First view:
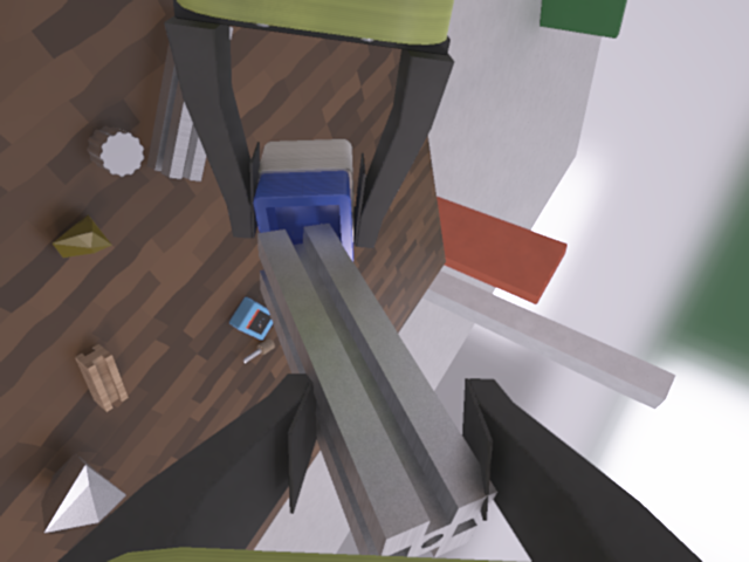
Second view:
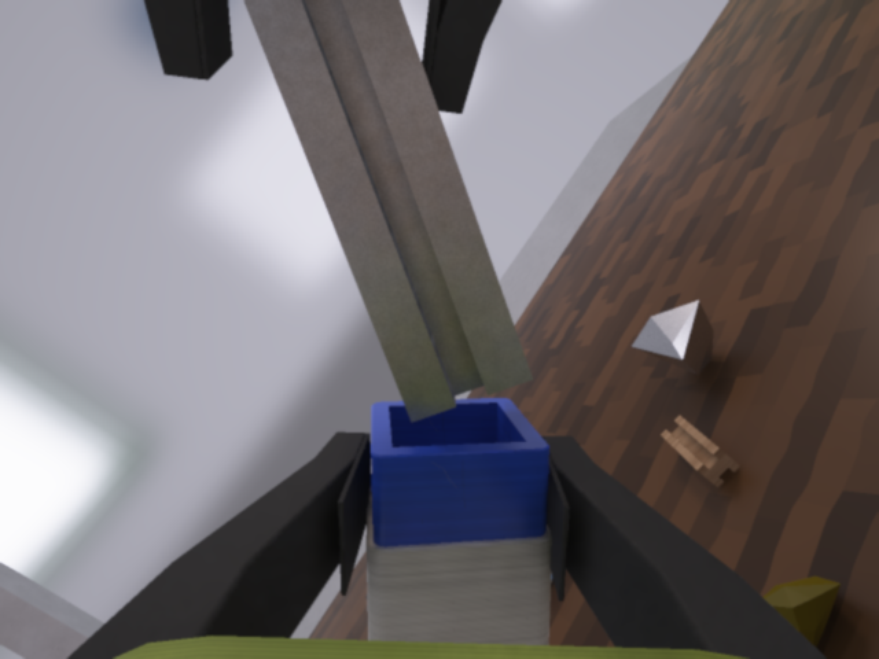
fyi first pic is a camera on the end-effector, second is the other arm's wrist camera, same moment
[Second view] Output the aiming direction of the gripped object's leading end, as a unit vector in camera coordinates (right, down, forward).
[0.35, 0.92, 0.17]
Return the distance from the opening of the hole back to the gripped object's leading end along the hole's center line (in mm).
9 mm
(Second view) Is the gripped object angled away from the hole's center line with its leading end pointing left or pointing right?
right
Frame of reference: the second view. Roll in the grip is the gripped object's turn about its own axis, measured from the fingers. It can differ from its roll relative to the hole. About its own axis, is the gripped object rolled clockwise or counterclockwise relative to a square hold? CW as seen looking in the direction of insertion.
clockwise
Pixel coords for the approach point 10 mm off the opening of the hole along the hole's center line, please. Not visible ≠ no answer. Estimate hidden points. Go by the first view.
(305, 250)
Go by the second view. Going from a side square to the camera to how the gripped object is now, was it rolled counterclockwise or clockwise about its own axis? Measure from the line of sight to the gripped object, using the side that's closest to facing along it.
clockwise
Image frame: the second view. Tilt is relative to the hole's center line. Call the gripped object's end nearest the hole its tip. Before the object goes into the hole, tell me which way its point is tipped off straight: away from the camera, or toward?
Away
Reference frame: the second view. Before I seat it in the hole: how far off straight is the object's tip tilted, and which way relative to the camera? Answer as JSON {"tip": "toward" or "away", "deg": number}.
{"tip": "away", "deg": 2}
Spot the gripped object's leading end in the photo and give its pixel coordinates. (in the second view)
(468, 383)
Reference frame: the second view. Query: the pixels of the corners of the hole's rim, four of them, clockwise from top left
(388, 406), (497, 402), (526, 441), (392, 447)
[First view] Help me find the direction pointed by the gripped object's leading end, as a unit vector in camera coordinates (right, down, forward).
[-0.40, -0.62, 0.68]
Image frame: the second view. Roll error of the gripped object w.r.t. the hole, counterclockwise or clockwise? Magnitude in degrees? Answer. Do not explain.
clockwise, 7°
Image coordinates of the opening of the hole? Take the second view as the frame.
(451, 422)
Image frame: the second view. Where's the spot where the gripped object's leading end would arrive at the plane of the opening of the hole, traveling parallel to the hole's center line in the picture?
(468, 415)
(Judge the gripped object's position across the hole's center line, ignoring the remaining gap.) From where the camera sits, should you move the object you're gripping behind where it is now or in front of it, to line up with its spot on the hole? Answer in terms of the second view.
In front
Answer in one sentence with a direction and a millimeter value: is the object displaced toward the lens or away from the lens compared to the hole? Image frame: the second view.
It is displaced 5 mm away from the lens.
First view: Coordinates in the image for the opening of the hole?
(306, 236)
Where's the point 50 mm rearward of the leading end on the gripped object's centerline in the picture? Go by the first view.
(334, 339)
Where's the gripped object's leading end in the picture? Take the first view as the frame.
(294, 257)
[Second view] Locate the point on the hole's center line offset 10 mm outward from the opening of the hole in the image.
(451, 383)
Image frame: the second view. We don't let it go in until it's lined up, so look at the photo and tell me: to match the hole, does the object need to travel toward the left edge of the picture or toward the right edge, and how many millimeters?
Toward the left edge, 4 mm
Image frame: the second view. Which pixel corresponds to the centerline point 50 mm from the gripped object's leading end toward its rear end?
(399, 197)
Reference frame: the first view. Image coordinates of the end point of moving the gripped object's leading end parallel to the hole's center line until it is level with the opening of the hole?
(295, 245)
